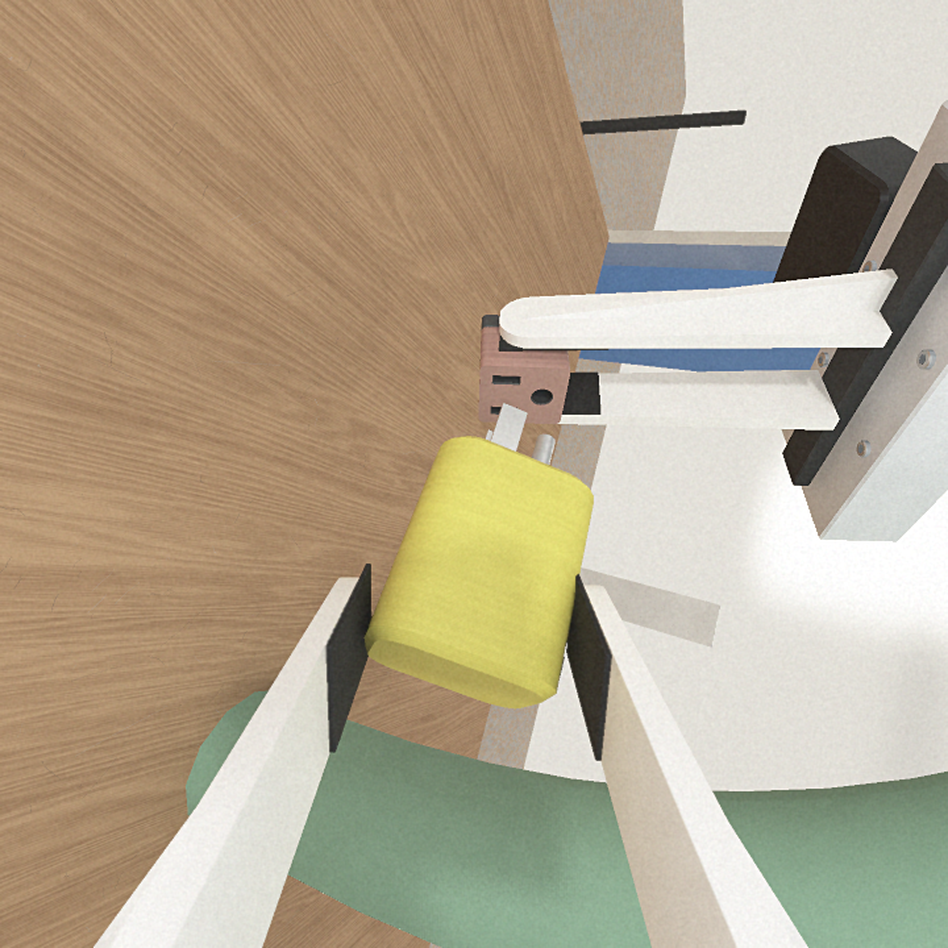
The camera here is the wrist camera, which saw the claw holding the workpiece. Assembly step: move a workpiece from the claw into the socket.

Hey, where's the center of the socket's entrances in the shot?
(522, 396)
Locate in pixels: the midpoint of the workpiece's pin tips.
(525, 429)
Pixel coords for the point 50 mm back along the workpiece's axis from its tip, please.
(469, 616)
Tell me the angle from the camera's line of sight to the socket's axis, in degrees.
45°
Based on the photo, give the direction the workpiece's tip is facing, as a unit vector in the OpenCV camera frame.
[0.27, -0.81, 0.52]
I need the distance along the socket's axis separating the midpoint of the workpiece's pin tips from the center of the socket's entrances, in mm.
24 mm
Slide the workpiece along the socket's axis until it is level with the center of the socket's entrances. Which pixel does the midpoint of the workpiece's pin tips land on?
(522, 366)
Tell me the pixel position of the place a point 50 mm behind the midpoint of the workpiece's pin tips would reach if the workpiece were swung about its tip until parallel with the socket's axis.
(532, 617)
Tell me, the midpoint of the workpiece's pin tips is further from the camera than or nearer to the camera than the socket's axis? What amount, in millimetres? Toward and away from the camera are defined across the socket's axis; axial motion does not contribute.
nearer, 12 mm
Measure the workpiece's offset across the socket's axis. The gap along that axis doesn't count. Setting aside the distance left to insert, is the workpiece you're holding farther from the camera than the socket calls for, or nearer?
Nearer
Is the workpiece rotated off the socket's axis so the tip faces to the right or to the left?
right
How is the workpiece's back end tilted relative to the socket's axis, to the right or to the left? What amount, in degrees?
left, 15°
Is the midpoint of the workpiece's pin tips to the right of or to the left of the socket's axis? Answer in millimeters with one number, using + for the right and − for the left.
1
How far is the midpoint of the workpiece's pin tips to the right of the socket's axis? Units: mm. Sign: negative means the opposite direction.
1
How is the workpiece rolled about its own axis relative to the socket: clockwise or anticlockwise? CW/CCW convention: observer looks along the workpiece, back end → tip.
clockwise
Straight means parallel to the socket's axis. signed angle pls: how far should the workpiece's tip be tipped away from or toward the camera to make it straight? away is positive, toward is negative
+4°
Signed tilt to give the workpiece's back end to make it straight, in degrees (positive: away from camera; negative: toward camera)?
-4°
